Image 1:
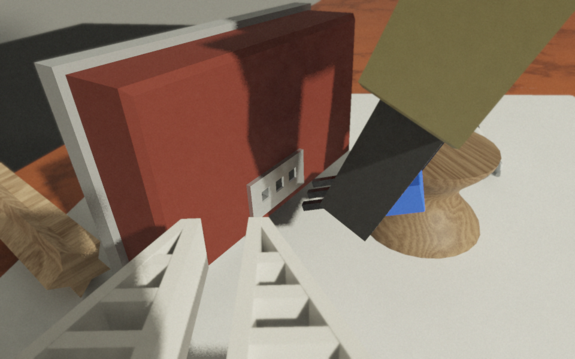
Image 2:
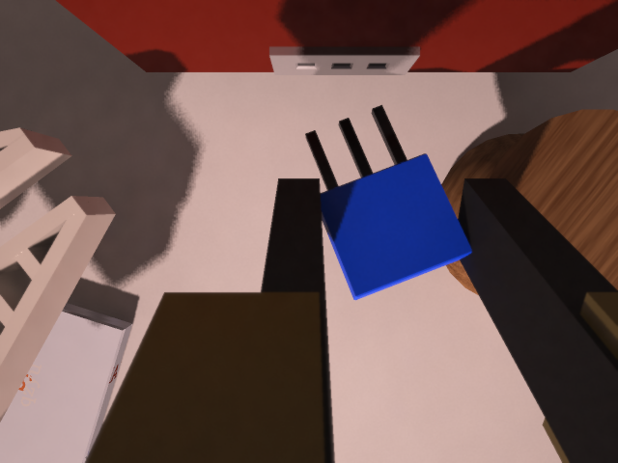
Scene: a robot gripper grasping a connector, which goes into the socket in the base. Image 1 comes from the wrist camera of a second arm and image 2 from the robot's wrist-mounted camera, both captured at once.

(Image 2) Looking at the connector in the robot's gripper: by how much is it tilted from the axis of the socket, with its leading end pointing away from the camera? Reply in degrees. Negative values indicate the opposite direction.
16
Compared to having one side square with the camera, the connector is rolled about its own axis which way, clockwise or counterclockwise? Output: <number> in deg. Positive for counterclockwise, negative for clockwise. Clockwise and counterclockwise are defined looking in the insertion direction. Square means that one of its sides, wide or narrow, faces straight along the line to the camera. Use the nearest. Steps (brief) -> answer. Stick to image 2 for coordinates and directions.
Across its leading end, its midline runs from (305, 136) to (381, 107)
Square to the camera, that would run from (306, 138) to (381, 103)
So it's rolled about 11° clockwise
So: -11
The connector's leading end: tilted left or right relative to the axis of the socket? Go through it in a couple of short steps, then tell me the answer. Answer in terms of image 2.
Leading end at (343, 121)
30 mm back along its center line: (396, 243)
If it were straight, that would be at (343, 254)
The difference has a component of 51.3 px right
At about 4.57 px/mm, that's 51.3 / 4.57 = 11.2 mm
Its back end leans asin(11.2 / 30) = 22° that way, so its leading end points left
So: left
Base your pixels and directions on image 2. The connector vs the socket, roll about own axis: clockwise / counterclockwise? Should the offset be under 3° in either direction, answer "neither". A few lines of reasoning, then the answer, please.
Across its leading end, its midline runs from (305, 136) to (381, 107)
Matched to the socket, that would run from (305, 136) to (381, 107)
So it's rolled about 0°
So: neither
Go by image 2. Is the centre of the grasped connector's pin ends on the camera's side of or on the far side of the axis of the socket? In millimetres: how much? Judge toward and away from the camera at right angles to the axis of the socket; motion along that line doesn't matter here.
0.2 mm to the far side
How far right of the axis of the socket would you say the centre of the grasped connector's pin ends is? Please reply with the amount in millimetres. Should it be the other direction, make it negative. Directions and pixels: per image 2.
0.4
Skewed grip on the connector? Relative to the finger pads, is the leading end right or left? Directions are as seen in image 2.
left
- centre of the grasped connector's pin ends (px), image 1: (308, 194)
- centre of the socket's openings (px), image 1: (279, 184)
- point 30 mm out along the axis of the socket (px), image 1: (353, 210)
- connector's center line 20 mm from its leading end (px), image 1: (365, 186)
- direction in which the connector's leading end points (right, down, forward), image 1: [-0.92, 0.15, 0.36]
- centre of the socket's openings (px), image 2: (342, 66)
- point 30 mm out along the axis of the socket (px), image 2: (341, 200)
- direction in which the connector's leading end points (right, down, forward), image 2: [-0.36, -0.91, 0.22]
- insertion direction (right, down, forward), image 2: [0.00, -1.00, -0.06]
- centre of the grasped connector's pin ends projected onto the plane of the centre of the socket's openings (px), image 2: (343, 66)
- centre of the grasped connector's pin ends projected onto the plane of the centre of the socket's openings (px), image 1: (280, 184)
